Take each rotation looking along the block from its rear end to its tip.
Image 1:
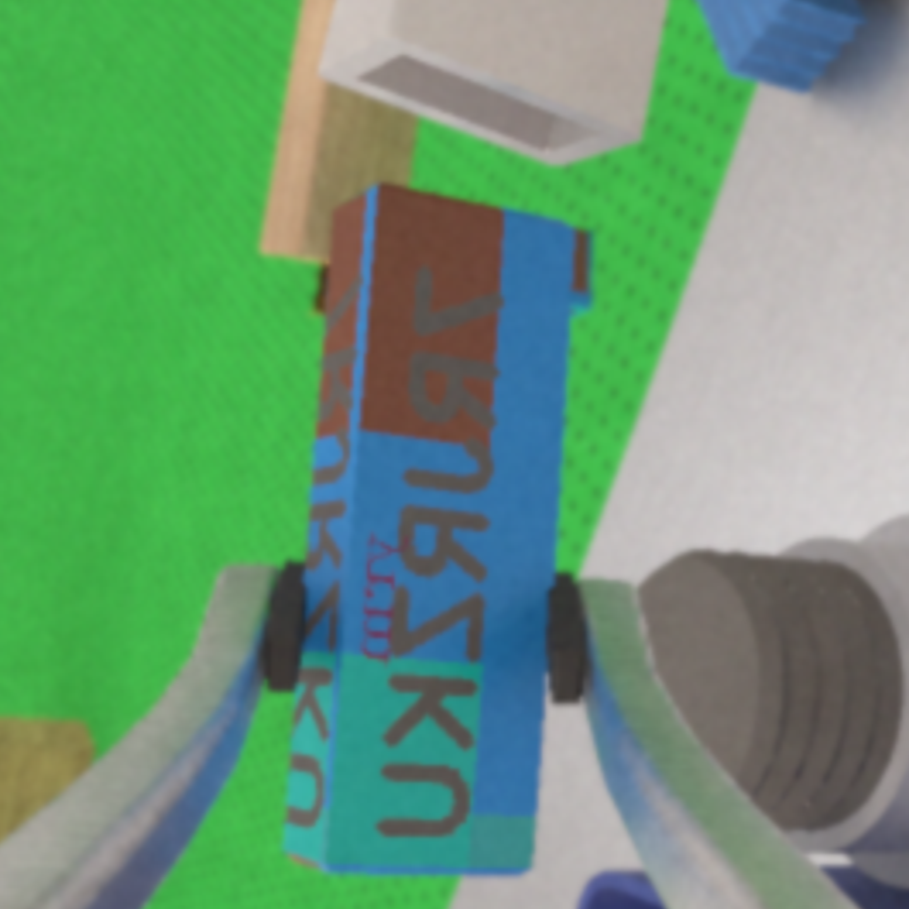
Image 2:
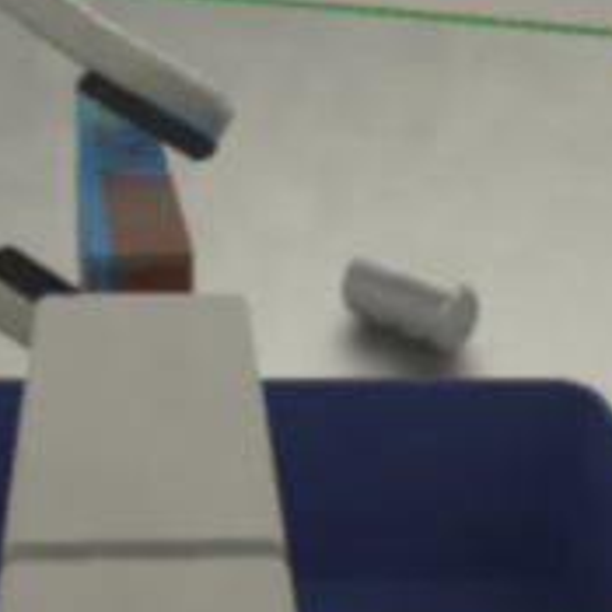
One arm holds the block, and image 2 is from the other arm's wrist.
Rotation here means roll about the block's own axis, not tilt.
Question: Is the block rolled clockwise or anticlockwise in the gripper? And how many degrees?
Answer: Clockwise, 27°
